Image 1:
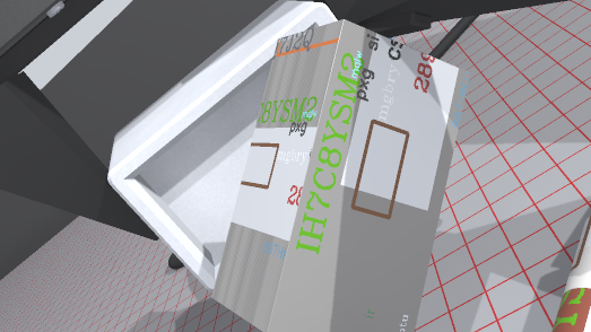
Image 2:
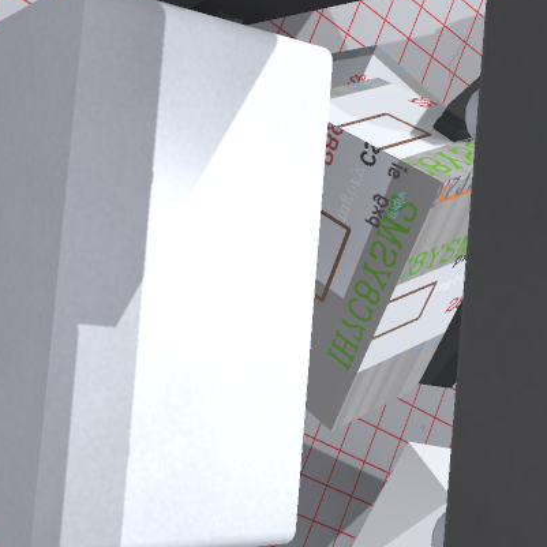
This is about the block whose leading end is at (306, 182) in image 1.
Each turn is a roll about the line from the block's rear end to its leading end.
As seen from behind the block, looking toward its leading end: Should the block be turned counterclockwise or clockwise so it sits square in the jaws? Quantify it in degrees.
Counterclockwise, 9°
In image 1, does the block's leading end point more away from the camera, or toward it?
Away
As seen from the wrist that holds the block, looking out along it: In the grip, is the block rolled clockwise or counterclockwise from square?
Clockwise
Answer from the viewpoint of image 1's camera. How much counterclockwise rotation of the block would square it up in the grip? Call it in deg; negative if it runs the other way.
9
